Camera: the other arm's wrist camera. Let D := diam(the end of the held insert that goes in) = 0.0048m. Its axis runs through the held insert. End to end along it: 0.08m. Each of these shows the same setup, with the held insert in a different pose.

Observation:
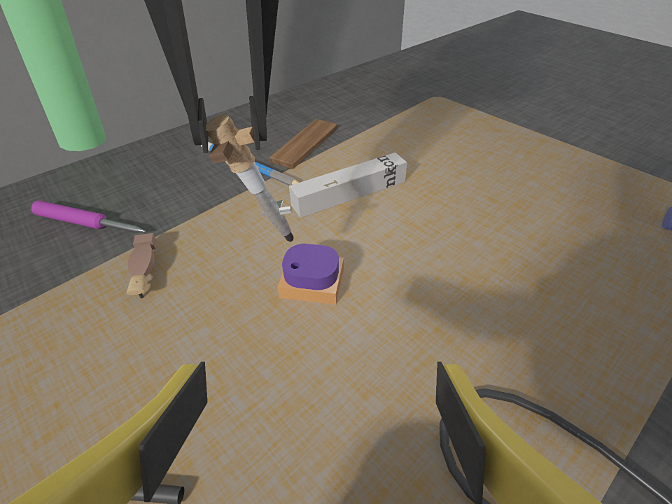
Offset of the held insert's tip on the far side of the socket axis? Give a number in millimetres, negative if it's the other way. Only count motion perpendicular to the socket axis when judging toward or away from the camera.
+3.8
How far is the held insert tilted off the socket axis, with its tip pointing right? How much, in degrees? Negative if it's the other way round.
+19
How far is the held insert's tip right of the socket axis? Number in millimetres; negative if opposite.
-0.4
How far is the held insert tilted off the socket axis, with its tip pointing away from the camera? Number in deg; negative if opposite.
+1
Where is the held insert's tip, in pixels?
(291, 239)
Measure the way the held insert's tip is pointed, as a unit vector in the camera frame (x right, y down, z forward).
[0.34, 0.63, 0.70]

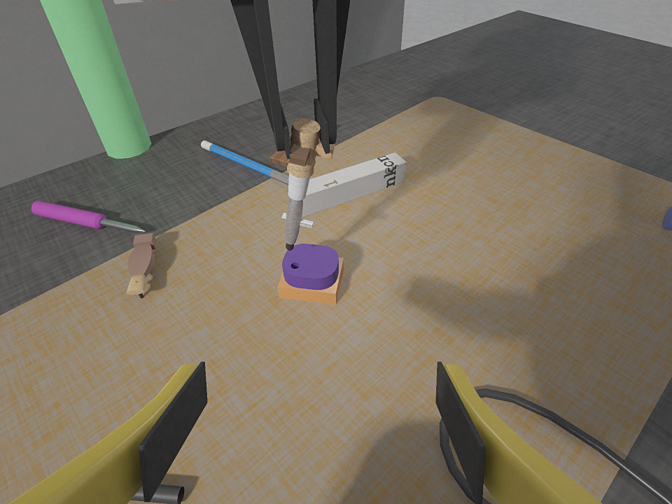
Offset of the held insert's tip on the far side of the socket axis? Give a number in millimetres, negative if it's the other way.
-0.8
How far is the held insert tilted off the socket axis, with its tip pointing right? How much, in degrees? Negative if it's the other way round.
-11
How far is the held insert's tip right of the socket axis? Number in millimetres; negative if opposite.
-2.0
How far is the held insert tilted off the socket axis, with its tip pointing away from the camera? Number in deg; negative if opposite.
+6
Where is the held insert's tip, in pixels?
(289, 248)
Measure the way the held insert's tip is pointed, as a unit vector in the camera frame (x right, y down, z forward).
[-0.17, 0.66, 0.73]
